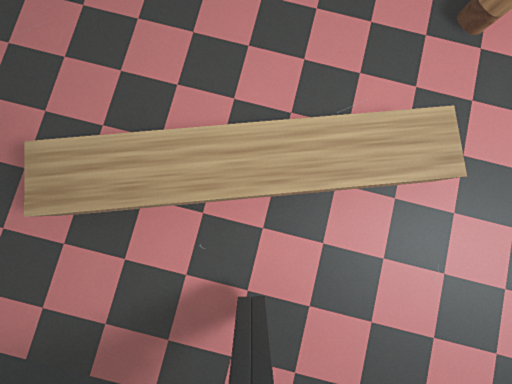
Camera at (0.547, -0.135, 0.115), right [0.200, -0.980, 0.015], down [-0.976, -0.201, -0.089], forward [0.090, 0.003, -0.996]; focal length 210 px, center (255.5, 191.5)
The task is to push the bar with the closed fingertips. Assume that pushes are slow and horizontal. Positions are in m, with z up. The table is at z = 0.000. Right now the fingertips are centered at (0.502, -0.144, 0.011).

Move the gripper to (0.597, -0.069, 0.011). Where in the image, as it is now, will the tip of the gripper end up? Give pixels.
(146, 90)

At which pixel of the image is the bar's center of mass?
(248, 163)

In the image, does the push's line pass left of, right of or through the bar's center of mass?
Left of it

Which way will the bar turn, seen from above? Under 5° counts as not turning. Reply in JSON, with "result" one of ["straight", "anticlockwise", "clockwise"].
{"result": "clockwise"}
